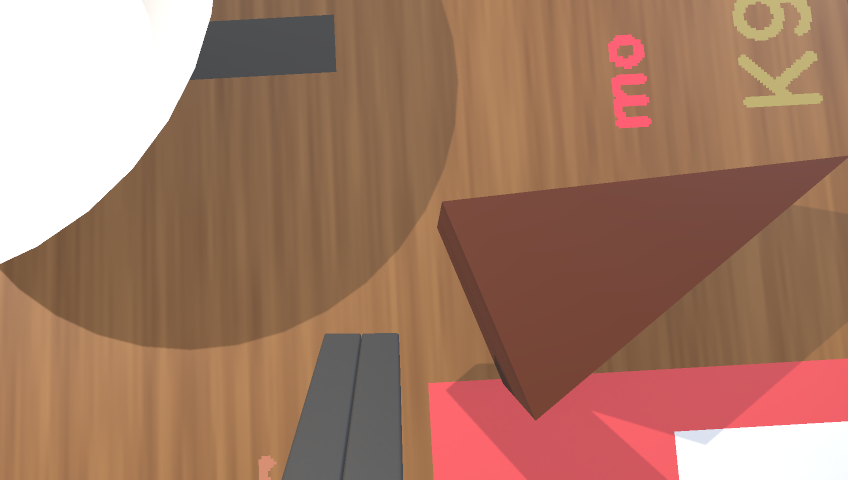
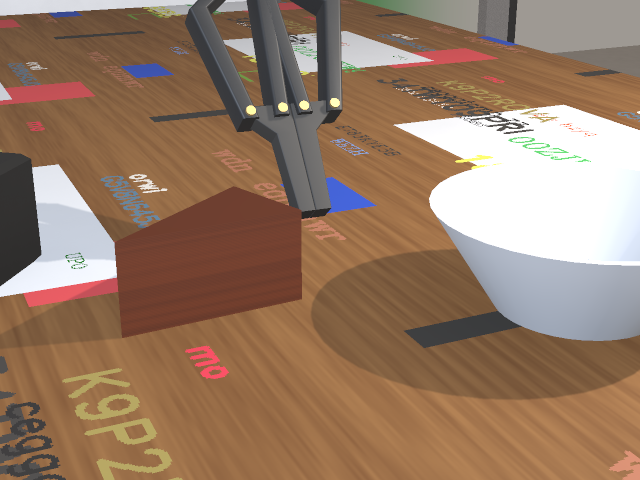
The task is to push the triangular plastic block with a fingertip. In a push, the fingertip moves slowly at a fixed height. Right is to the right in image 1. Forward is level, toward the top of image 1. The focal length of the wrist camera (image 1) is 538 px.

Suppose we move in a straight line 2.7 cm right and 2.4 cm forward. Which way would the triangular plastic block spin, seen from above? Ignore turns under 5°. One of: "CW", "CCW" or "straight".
CW

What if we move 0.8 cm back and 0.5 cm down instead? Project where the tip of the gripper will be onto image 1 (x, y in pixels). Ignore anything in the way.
(365, 390)
